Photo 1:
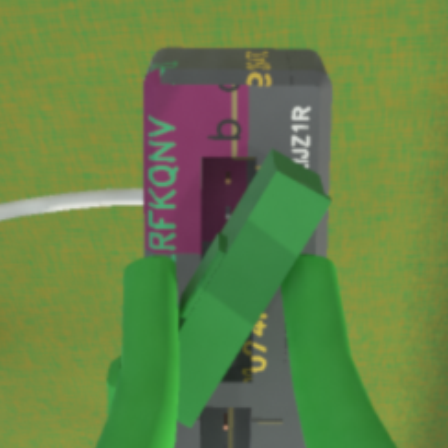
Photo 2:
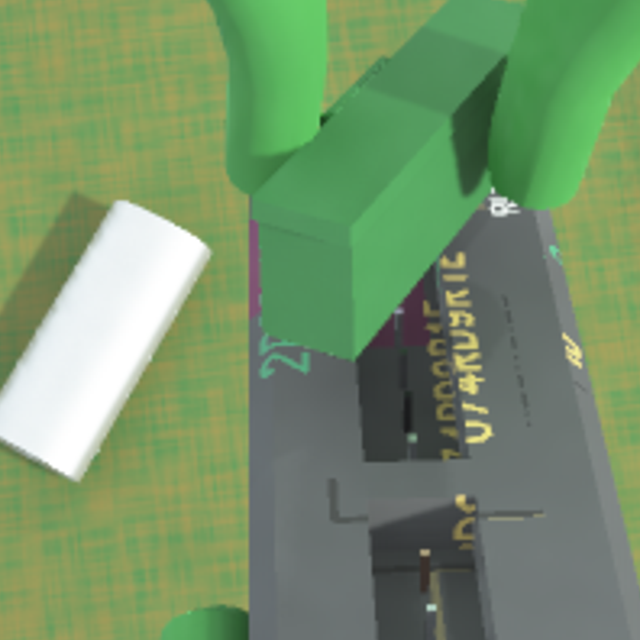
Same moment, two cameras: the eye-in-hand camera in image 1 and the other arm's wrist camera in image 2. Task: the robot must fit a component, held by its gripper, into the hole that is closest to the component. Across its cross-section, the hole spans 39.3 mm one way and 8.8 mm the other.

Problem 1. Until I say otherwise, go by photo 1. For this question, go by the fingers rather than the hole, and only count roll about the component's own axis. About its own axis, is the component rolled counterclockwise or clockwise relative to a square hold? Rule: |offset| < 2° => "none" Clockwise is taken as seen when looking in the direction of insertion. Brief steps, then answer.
Across its leading end, its midline runs from (208, 251) to (255, 277)
Square in the fingers, that would run from (205, 264) to (259, 265)
So it's rolled about 29° clockwise
So: Clockwise
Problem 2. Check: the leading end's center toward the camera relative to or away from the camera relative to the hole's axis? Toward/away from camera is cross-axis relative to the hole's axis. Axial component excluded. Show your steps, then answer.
Photo 1: leading end at (232, 264), hole at (227, 272)
Photo 2: leading end at (407, 232), hole at (401, 318)
Let g be the gap along the axis, d the offset away from photo 1's camera, and s the offset to the right in photo 1
s ≈ 0.8 mm
In photo 1 it looks -1.2 mm out along the axis: 0.39 g + 0.92 d - 0.01 s = -1.2
In photo 2 it looks 7.8 mm out along the axis: 0.8 g - 0.6 d + 0.05 s = 7.8
Solving: g = 6.6 mm, d = -4.1 mm
So: Toward
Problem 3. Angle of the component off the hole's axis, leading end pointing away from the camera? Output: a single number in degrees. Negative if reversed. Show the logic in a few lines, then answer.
Leading end at (232, 264)
10 mm back along its center line: (232, 291)
If it were straight, that would be at (232, 291)
The difference has a component of 0.0 px away from the camera
At about 6.35 px/mm, that's 0.0 / 6.35 = 0.0 mm
Its rear end leans asin(0.0 / 10) = 0° that way
So: 0
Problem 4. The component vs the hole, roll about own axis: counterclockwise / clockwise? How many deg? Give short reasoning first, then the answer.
Across its leading end, its midline runs from (208, 251) to (255, 277)
Matched to the hole, that would run from (205, 264) to (259, 265)
So it's rolled about 29° clockwise
So: Clockwise, 29°
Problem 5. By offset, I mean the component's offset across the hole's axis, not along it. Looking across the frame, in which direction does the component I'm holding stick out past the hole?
To the right.
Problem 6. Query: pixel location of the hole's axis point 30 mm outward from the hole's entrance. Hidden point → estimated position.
(226, 359)
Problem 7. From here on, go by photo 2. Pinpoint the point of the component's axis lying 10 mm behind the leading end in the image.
(409, 138)
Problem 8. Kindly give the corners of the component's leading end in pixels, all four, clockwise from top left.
(452, 122), (532, 142), (353, 364), (262, 336)
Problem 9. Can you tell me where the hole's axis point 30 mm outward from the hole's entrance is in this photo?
(405, 24)
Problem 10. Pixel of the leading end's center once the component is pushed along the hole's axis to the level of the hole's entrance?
(406, 291)
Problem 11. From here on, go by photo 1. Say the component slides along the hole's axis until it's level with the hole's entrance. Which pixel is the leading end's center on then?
(232, 248)
